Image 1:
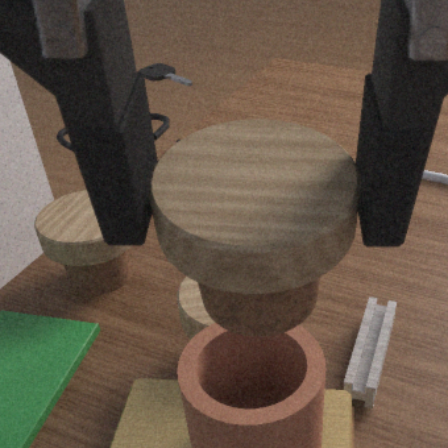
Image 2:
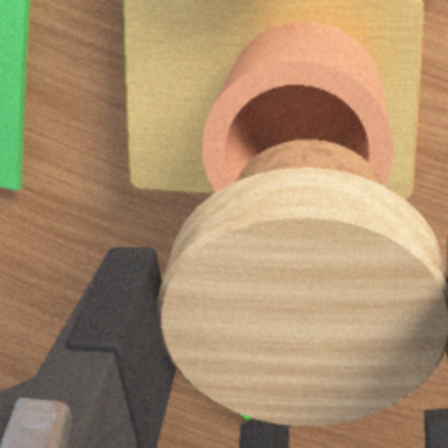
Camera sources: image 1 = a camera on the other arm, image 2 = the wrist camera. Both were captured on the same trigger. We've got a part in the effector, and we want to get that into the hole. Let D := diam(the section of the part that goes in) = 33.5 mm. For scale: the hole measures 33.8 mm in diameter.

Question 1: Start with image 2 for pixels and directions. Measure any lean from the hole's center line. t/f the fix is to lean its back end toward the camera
true
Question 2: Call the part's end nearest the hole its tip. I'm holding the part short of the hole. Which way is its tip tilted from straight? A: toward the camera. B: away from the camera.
A
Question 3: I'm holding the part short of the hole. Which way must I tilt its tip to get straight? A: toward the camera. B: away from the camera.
B
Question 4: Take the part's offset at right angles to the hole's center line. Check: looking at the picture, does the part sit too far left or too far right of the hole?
Too far right
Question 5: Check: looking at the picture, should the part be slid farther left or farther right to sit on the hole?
Farther left
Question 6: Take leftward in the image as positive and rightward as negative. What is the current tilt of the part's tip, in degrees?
2°
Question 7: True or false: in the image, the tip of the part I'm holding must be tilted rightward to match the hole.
True
